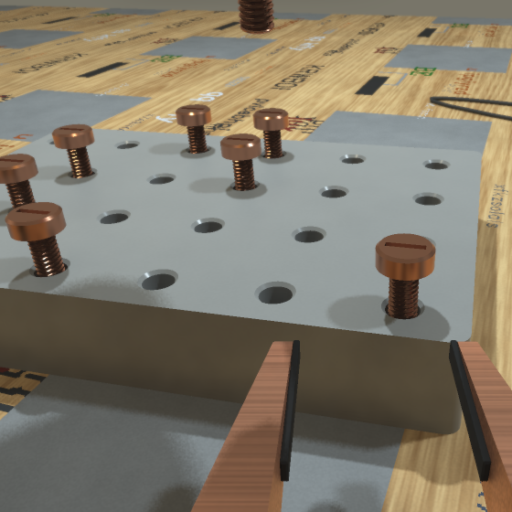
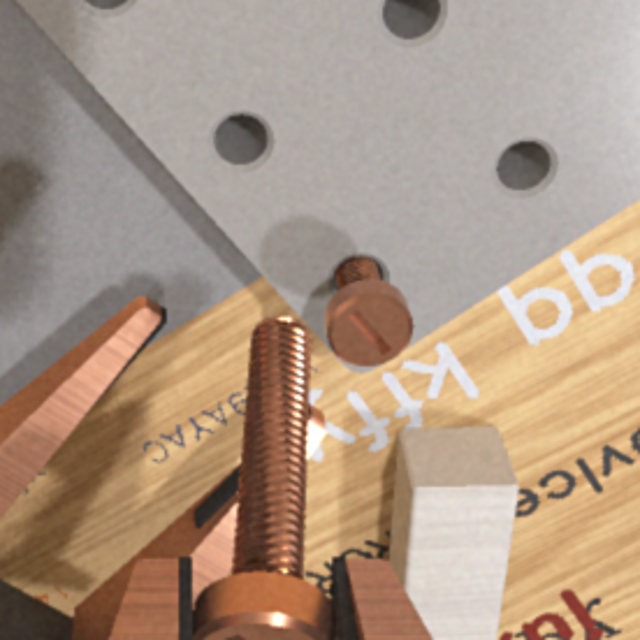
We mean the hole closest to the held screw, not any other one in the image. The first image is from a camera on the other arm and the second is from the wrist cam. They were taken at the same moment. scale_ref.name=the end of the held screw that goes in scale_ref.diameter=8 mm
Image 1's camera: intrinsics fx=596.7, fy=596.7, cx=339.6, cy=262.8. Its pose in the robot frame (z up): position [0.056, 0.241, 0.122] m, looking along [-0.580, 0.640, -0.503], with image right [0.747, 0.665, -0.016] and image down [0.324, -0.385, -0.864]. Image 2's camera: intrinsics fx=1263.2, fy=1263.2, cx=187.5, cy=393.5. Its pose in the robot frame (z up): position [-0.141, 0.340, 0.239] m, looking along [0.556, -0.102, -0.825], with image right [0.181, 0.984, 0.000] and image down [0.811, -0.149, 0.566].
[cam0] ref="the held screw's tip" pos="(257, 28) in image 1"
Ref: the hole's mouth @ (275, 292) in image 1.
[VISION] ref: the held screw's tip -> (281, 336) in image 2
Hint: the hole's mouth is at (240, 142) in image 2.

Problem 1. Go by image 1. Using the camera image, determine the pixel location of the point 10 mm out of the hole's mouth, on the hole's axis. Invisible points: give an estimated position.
(272, 261)
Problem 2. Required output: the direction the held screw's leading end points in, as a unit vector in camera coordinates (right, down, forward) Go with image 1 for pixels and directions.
[-0.03, 0.74, 0.67]
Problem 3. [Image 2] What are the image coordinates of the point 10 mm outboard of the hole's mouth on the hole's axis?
(243, 166)
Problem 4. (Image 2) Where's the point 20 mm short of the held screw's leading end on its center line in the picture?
(274, 452)
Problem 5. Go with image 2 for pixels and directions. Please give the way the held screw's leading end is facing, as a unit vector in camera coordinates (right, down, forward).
[0.09, -0.71, 0.70]
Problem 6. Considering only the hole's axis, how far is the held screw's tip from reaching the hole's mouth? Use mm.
69.1 mm
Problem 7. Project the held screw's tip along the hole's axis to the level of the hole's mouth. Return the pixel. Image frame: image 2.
(257, 126)
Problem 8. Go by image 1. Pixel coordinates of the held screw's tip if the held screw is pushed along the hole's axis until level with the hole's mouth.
(278, 284)
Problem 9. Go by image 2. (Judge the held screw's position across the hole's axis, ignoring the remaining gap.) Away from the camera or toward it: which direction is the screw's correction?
Away from the camera.
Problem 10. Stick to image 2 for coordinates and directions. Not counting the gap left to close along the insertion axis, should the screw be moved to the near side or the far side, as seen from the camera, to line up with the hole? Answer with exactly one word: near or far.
far
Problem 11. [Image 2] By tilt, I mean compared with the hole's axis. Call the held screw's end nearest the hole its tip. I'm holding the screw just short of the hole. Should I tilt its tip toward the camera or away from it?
Away from the camera.
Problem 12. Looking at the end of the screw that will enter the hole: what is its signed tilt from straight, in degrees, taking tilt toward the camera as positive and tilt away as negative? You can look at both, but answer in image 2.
11°
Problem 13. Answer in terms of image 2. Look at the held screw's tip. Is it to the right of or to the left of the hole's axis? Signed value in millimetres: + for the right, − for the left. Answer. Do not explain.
3.1
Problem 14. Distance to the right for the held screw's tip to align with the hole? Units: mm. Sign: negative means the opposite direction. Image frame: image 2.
-3.1
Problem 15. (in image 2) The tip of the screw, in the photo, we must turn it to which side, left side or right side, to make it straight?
left
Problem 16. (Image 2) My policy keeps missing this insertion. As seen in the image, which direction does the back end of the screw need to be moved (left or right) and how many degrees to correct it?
Right, 7 degrees
